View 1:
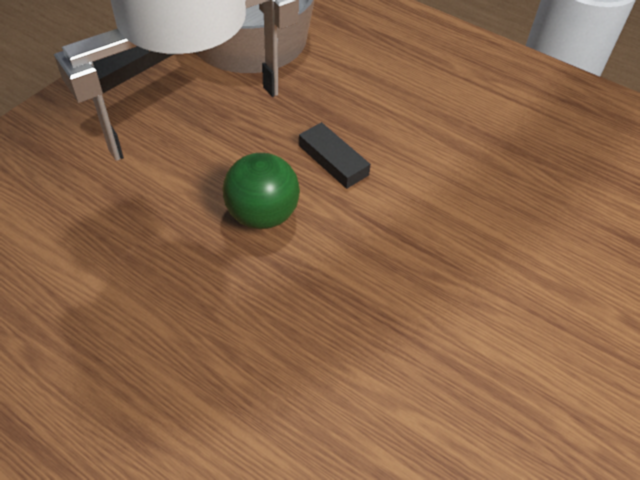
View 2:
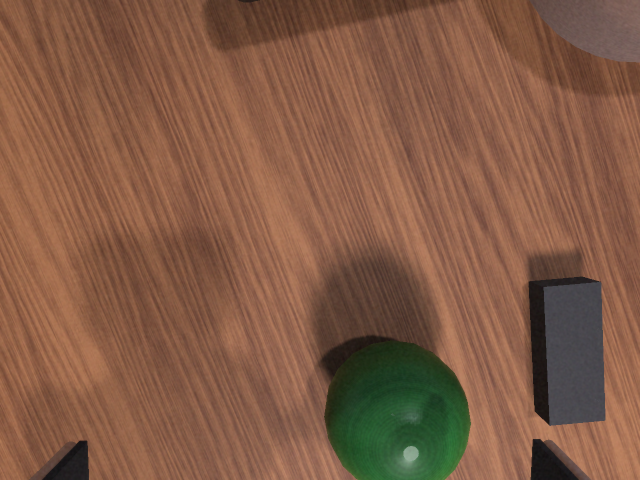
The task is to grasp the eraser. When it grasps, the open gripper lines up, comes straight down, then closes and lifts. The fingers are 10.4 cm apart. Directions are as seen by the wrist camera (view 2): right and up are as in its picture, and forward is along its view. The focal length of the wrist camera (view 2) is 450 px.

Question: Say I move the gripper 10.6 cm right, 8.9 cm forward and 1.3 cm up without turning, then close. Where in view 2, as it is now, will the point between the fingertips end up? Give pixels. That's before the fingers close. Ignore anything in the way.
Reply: [561, 330]

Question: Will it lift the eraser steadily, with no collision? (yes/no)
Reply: yes

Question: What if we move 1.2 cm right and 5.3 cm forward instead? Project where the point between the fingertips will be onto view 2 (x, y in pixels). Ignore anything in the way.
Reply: [349, 388]

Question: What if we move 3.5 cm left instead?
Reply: [161, 463]
